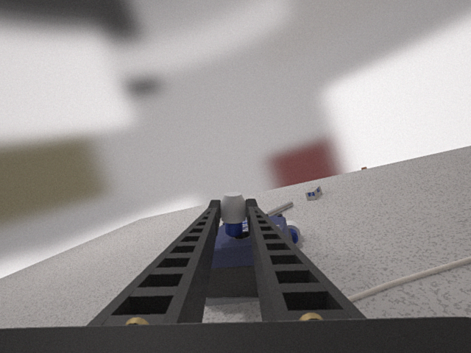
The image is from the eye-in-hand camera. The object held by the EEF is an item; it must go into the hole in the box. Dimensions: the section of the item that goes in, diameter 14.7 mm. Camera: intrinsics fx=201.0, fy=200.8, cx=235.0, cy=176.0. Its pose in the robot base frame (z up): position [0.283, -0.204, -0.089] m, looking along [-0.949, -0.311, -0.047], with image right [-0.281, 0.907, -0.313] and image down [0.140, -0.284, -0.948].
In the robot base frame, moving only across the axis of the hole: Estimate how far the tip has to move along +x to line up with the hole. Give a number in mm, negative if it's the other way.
-4.3
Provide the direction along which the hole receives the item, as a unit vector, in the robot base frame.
[0.00, -0.09, -1.00]
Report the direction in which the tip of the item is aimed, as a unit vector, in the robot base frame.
[-0.04, -0.31, -0.95]
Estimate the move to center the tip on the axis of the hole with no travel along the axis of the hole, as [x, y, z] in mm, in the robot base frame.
[-4.3, 5.9, -0.5]
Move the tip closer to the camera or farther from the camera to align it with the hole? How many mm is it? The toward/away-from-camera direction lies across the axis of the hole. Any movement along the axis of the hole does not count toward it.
Unclear from this view: probably between 0.0 mm and 10.0 mm farther. I'd look again from closer, or from another side.
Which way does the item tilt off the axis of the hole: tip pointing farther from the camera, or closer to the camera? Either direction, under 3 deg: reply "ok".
farther
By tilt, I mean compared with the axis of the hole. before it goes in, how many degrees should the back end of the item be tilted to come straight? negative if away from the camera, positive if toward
-7°
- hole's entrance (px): (243, 235)
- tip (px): (234, 234)
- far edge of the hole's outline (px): (242, 232)
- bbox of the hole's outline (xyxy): [234, 231, 251, 239]
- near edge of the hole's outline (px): (244, 238)
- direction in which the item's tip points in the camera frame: [0.03, 0.98, 0.18]
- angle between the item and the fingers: 90 deg
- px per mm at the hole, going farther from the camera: 0.4
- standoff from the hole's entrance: 3.5 mm
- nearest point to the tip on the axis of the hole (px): (242, 231)
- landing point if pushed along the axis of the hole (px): (235, 238)
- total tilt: 13 deg
